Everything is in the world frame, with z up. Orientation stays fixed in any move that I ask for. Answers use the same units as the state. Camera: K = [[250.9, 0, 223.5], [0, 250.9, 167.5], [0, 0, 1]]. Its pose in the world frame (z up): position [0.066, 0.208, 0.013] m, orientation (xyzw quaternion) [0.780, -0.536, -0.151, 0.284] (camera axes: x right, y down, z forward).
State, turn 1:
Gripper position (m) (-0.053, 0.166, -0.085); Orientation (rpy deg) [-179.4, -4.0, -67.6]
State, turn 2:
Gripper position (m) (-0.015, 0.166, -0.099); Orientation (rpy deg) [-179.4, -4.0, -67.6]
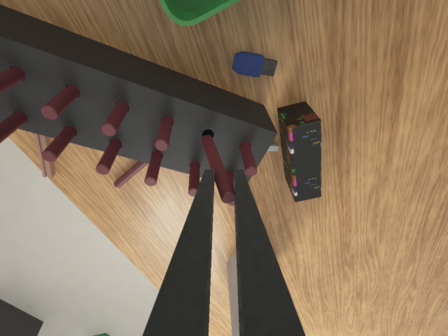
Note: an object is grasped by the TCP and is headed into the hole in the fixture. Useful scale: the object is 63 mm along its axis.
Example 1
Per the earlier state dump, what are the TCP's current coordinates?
(-0.015, 0.166, -0.099)
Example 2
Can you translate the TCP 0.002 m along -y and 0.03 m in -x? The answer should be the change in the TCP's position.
(-0.030, -0.002, 0.000)
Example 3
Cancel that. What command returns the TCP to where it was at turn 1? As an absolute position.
(-0.053, 0.166, -0.085)
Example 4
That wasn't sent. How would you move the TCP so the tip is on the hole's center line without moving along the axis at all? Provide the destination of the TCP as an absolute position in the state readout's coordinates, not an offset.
(-0.015, 0.165, -0.099)
